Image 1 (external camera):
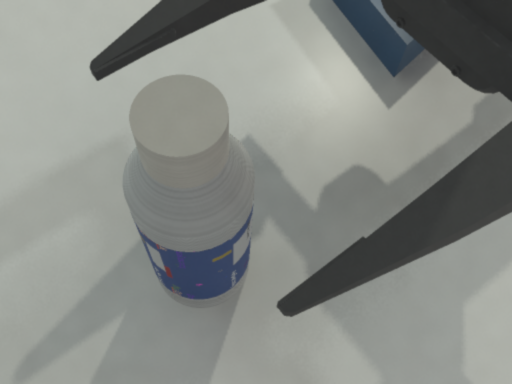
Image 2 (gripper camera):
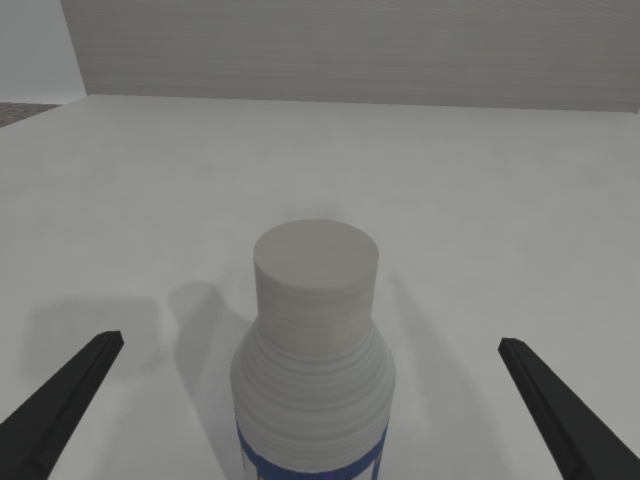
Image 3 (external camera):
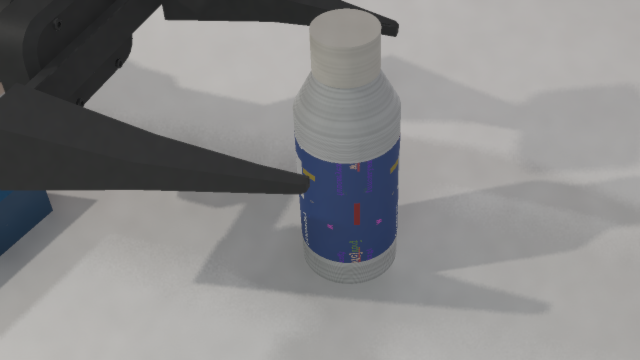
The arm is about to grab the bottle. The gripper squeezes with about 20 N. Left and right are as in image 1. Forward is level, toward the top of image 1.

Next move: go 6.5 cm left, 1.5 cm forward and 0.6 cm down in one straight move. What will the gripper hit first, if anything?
The bottle
